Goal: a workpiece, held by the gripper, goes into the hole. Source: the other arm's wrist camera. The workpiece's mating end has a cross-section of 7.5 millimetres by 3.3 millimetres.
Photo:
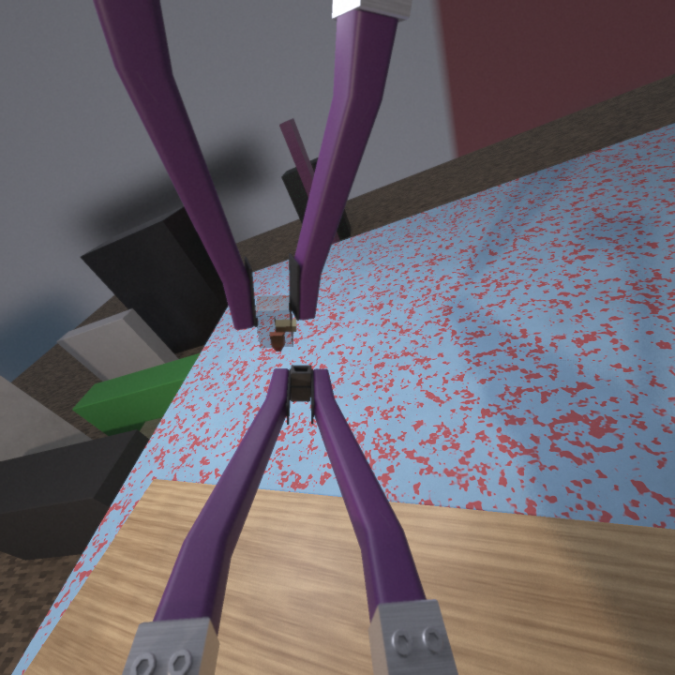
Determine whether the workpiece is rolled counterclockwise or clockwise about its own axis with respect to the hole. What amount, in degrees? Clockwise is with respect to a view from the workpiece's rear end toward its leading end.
counterclockwise, 1°

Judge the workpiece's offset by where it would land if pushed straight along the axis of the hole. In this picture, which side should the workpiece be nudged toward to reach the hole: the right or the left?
It should be nudged toward the right.

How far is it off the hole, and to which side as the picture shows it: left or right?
11.6 mm to the left

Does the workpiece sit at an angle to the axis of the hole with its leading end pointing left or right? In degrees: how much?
right, 4°

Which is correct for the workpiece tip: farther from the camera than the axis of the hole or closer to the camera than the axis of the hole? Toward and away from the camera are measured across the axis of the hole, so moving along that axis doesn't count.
farther

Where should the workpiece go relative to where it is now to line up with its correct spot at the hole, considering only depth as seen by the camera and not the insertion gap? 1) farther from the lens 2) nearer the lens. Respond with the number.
2
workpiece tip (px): [278, 350]
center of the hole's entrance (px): [301, 368]
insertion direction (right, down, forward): [-0.09, 0.79, 0.61]
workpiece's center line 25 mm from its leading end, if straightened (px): [277, 310]
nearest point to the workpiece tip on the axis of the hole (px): [301, 355]
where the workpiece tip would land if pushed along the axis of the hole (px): [279, 364]
